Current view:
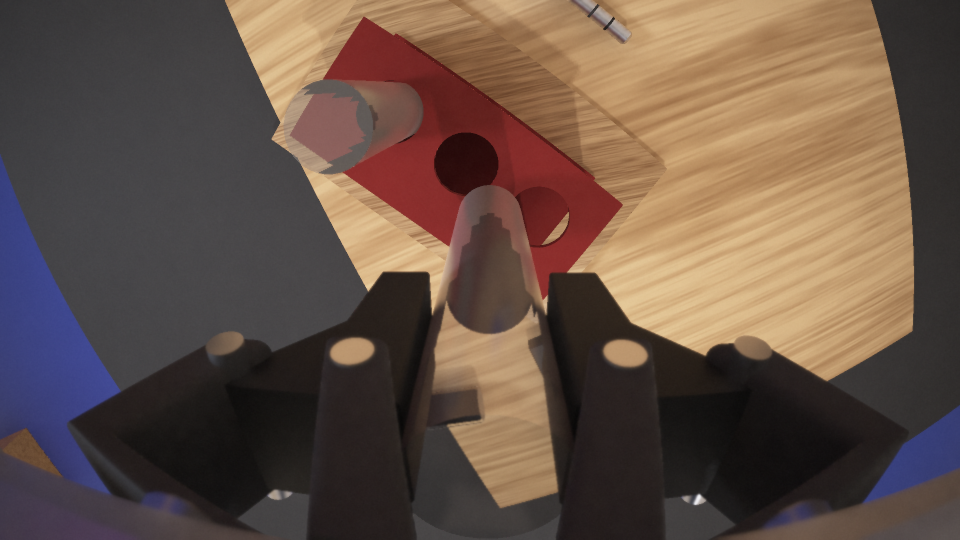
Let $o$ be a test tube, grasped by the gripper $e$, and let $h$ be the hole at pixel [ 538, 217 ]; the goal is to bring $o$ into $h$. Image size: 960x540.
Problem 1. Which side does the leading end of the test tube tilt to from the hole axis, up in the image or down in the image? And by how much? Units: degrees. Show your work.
Leading end at (489, 215)
50 mm back along its center line: (489, 285)
If it were straight, that would be at (483, 285)
The difference has a component of 0.2 px down in the image
At about 5.08 px/mm, that's 0.2 / 5.08 = 0.0 mm
Its rear end leans asin(0.0 / 50) = 0° that way
Final answer: 0 degrees
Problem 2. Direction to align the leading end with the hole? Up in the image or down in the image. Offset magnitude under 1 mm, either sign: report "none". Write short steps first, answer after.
Leading end at (489, 215), hole at (538, 217)
Gap along the axis ≈ 7.4 mm
Pushed straight in, it lands at (490, 208)
Its miss has a component of 8.0 px up in the image
Scale that way ≈ 3.29 px/mm
Offset = 8.0 / 3.29 = 2.4 mm
Final answer: Down
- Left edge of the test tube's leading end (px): (461, 214)
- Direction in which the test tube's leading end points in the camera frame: [0.03, -0.35, 0.94]
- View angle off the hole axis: 16 degrees
